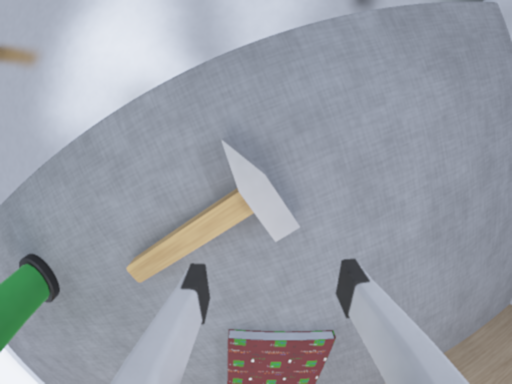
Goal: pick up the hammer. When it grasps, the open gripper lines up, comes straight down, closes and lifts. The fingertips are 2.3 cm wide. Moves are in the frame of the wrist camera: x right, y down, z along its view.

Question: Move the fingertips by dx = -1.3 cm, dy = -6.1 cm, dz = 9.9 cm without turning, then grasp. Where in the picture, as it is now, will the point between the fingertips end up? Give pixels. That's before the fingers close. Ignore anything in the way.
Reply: [253, 181]

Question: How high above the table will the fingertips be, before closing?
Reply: 2.6 cm

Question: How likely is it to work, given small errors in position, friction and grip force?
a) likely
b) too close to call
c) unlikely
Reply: b

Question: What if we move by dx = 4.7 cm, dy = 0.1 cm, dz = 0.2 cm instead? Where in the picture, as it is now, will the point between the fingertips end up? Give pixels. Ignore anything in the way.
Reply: [351, 277]

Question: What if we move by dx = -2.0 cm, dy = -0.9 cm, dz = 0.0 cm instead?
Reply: [239, 267]

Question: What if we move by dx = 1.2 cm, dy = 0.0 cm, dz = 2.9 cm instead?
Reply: [289, 266]

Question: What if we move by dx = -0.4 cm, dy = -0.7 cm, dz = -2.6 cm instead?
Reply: [270, 286]
